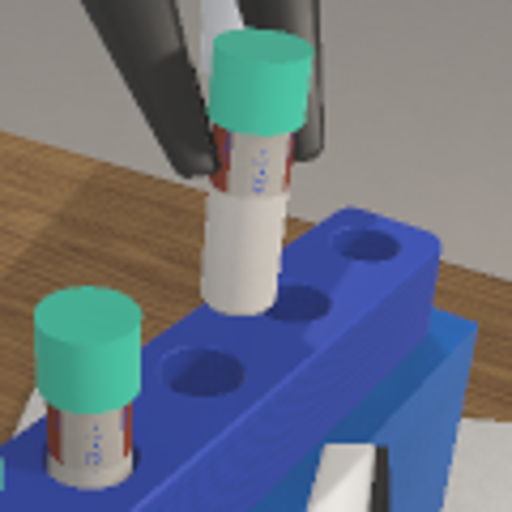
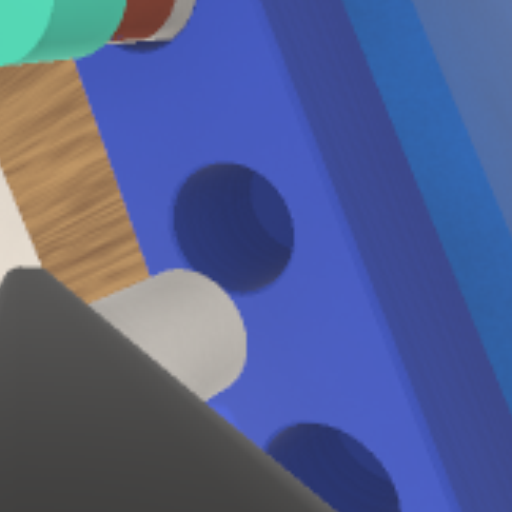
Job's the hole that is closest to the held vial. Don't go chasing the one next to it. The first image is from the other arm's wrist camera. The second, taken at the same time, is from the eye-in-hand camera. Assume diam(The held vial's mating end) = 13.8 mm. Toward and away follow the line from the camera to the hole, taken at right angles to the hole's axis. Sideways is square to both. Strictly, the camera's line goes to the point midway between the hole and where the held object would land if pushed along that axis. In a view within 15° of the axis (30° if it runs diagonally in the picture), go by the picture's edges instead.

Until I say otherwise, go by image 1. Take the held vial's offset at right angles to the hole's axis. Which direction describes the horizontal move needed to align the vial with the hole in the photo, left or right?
Left
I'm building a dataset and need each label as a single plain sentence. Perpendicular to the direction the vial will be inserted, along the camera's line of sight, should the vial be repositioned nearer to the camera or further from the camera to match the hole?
It should be repositioned nearer to the camera.
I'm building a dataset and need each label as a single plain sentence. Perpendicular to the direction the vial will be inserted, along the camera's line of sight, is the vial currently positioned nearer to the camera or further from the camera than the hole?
It is positioned further from the camera.
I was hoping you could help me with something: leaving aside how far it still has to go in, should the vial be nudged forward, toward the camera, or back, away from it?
forward
